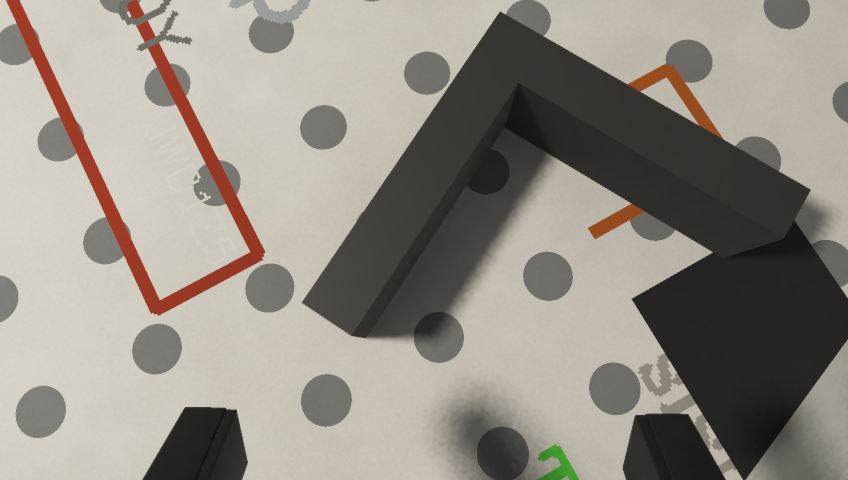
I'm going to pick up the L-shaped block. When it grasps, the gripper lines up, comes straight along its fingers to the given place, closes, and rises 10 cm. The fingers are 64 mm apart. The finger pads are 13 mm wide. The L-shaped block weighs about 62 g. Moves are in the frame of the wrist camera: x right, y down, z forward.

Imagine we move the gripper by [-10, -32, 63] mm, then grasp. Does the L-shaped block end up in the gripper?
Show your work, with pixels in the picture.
Open fingertips: [277, 243] and [512, 245]
Their height above the table: 10 mm
Way in: clear.
The fingers overlap it by 31 mm from their tips.
Width at the pads: 28 mm
Once gripped, the pads press on it head-on.
Weight: about 62 g
Center of mass: [525, 170]
The pads can hold that.
Answer: Yes.

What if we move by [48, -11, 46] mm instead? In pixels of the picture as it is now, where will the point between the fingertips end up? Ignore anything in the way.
[628, 331]
